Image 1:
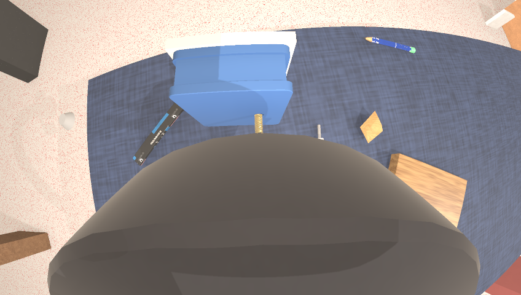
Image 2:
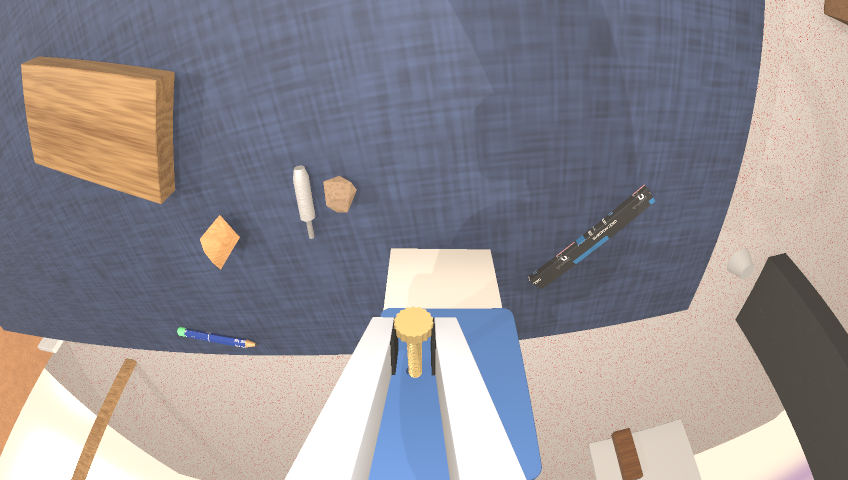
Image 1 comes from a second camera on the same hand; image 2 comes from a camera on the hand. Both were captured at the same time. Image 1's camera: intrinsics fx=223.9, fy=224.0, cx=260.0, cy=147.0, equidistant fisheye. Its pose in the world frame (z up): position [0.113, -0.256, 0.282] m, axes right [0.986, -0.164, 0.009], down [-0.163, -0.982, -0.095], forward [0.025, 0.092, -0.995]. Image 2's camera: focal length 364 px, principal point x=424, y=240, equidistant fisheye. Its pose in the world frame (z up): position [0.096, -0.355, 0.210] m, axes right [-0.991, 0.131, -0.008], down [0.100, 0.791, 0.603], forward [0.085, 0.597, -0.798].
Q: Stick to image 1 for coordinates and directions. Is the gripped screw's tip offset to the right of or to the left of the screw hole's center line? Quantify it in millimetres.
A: 0.8 mm left

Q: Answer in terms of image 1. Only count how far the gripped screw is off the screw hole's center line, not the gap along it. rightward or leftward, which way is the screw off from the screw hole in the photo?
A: leftward

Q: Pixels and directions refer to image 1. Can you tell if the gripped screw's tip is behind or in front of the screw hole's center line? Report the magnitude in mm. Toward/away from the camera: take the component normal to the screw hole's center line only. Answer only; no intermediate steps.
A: 0.8 mm in front
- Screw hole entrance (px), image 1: x=259, y=114
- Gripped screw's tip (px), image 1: x=258, y=114
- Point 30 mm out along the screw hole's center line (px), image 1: x=260, y=155
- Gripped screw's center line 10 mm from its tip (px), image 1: x=258, y=128
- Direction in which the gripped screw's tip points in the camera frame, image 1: [-0.03, -0.99, 0.11]
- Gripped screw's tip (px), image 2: x=415, y=372
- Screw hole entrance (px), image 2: x=413, y=371
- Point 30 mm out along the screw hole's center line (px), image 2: x=412, y=329
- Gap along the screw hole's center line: 0.2 mm
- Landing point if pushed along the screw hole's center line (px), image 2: x=415, y=372
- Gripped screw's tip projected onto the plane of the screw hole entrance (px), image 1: x=258, y=114
